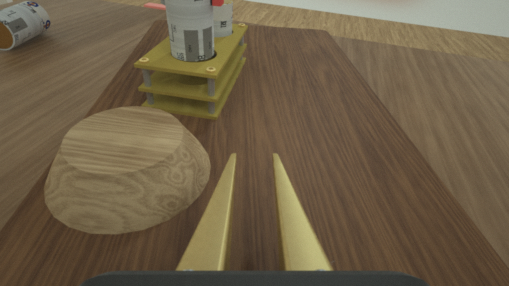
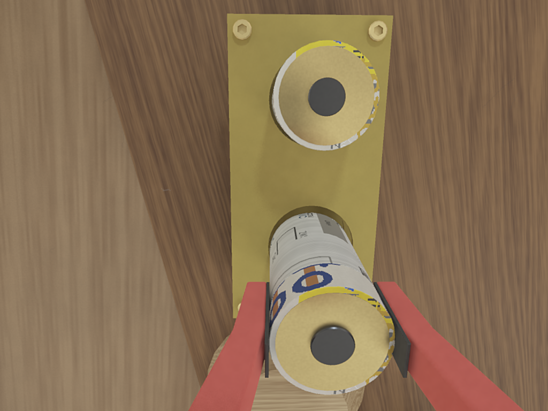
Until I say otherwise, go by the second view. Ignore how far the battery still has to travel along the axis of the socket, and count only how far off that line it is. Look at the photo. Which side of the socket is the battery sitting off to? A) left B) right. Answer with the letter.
A

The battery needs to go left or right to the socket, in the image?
Right

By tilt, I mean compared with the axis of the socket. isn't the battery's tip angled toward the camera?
yes

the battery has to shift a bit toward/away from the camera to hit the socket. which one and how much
toward, 1.0 mm
